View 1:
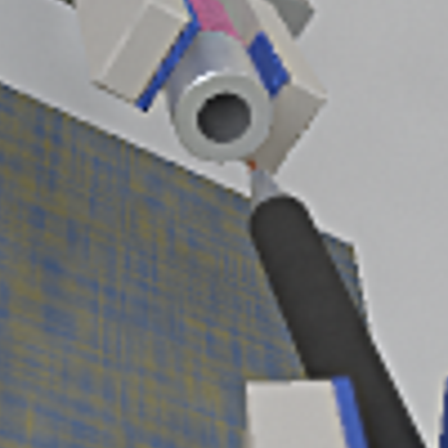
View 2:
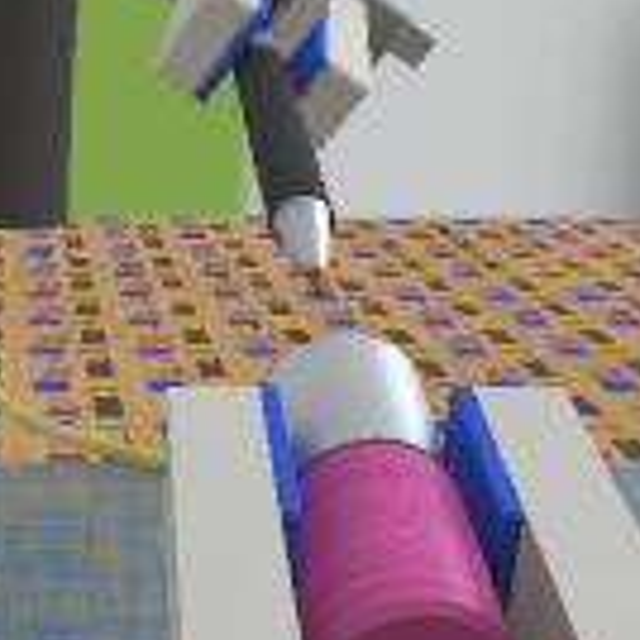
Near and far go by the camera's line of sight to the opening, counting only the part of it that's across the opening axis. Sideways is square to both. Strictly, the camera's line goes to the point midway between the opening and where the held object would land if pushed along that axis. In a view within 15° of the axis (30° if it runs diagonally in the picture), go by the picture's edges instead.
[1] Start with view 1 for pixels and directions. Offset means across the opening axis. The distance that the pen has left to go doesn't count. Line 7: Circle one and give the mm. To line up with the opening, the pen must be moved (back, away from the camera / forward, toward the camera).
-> Back, away from the camera, 1.6 mm
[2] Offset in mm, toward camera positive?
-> 1.6 mm
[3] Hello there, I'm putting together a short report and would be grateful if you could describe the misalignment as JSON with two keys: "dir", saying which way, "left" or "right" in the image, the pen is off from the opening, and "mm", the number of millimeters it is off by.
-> {"dir": "right", "mm": 1.4}
